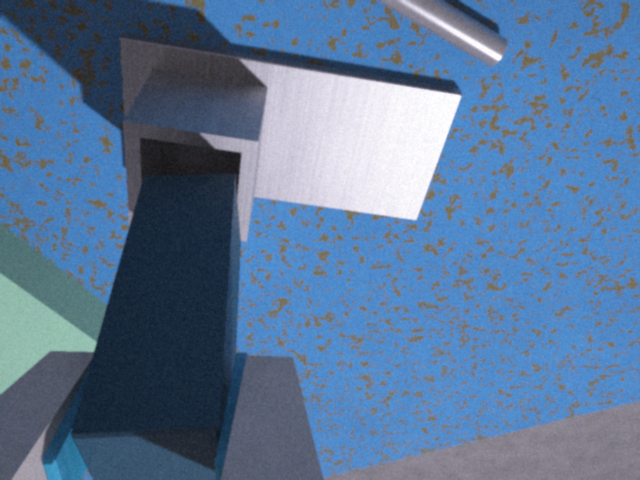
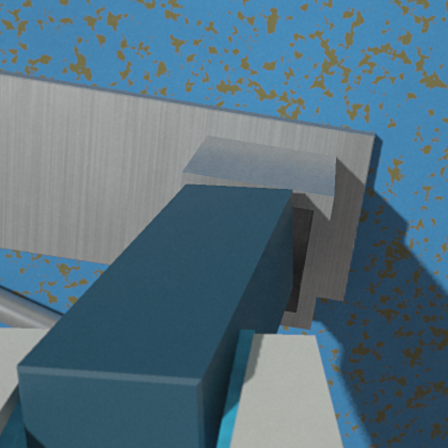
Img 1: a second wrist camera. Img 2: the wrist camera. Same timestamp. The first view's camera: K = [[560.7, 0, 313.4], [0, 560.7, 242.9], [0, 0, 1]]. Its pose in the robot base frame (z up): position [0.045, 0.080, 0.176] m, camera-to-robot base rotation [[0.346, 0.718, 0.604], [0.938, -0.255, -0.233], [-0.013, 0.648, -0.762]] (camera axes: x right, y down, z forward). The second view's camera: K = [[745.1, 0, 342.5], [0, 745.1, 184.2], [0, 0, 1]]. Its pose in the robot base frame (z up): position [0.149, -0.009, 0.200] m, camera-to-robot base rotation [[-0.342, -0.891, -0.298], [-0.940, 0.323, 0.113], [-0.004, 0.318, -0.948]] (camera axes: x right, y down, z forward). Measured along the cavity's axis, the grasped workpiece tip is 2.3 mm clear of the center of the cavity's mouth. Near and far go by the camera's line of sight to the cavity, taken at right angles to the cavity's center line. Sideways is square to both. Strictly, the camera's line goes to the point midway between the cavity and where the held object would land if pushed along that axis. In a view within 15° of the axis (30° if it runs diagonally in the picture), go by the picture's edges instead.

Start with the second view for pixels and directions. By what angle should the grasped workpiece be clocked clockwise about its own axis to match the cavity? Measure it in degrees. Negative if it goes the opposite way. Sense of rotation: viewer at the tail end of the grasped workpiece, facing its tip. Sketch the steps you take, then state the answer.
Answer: Across its tip, its midline runs from (191, 233) to (290, 238)
Matched to the cavity, that would run from (191, 226) to (290, 245)
So it's rolled about 8° counterclockwise
=> 8

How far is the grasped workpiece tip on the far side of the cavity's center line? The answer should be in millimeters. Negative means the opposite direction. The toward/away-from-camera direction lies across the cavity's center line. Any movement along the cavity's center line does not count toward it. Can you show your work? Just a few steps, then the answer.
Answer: The second view: tip at (240, 235), cavity at (248, 253)
The first view: tip at (195, 209), cavity at (189, 186)
Let g be the gap along the axis, d the offset away from the second view's camera, and s the offset to the right in the second view
s ≈ -2.4 mm
In the second view it looks -2.7 mm out along the axis: 0.42 g + 0.91 d + 0.02 s = -2.7
In the first view it looks 4.5 mm out along the axis: 0.6 g - 0.8 d + 0.05 s = 4.5
Solving: g = 2.4 mm, d = -4.0 mm
=> -4.0

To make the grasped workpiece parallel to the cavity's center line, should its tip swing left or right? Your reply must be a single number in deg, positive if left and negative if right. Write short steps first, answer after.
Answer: Tip at (240, 235)
50 mm back along its center line: (149, 392)
If it were straight, that would be at (184, 396)
The difference has a component of 34.5 px left
At about 8.45 px/mm, that's 34.5 / 8.45 = 4.1 mm
Its tail end leans asin(4.1 / 50) = 5° that way, so its tip points right
=> 5
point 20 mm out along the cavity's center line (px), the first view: (171, 244)
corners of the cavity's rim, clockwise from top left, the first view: (139, 137), (241, 152), (234, 229), (142, 217)
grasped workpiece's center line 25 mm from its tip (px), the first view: (183, 288)
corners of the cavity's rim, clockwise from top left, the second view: (197, 191), (313, 210), (296, 312), (185, 295)
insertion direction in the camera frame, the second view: [0.00, -0.32, 0.95]
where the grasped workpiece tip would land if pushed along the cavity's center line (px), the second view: (242, 231)
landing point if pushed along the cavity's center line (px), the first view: (197, 203)

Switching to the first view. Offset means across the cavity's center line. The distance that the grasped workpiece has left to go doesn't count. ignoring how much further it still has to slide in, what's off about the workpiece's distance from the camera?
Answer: it's too far

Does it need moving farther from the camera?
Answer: No.
